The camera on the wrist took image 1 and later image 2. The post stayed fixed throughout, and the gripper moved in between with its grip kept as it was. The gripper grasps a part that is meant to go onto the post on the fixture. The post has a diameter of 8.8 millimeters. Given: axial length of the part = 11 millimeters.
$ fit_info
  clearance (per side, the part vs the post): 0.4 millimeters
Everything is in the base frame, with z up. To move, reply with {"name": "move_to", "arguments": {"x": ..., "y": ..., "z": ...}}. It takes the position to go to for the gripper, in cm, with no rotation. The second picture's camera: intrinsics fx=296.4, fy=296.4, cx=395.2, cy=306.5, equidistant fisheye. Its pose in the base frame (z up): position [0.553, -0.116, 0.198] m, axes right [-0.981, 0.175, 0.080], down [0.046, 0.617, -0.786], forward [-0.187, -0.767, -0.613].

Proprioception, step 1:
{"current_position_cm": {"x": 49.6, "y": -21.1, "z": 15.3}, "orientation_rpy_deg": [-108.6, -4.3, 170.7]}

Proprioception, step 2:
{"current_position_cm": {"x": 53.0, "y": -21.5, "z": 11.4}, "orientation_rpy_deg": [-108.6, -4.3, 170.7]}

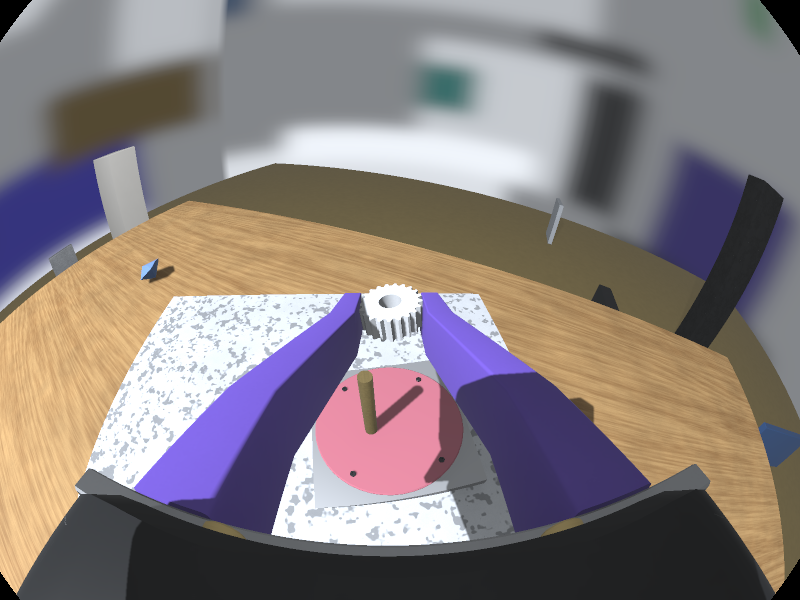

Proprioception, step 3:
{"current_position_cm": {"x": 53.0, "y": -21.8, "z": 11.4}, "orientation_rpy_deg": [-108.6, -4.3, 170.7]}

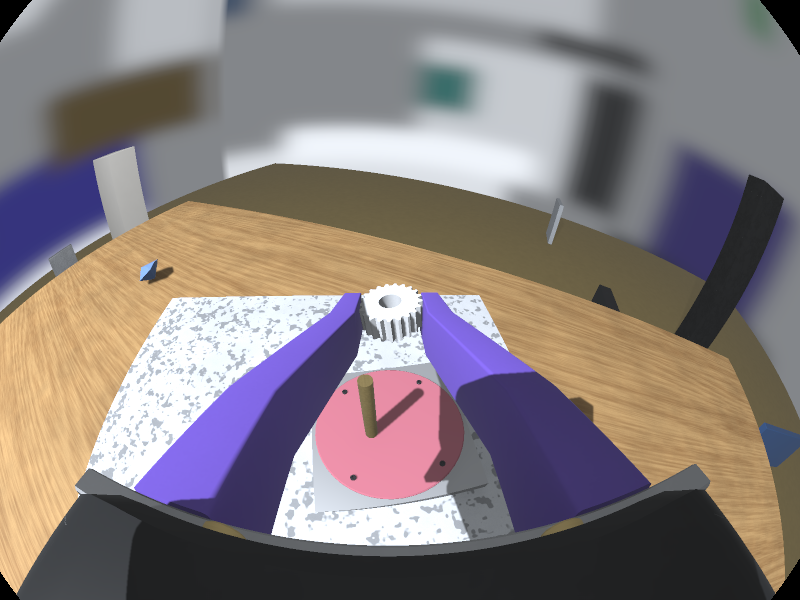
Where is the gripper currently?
{"x": 53.0, "y": -21.8, "z": 11.4}
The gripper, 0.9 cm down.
{"name": "move_to", "arguments": {"x": 53.0, "y": -21.8, "z": 10.5}}
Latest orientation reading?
[-108.6, -4.3, 170.7]
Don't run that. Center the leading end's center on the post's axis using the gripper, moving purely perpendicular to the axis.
{"name": "move_to", "arguments": {"x": 54.5, "y": -21.9, "z": 11.3}}
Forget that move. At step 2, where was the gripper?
{"x": 53.0, "y": -21.5, "z": 11.4}
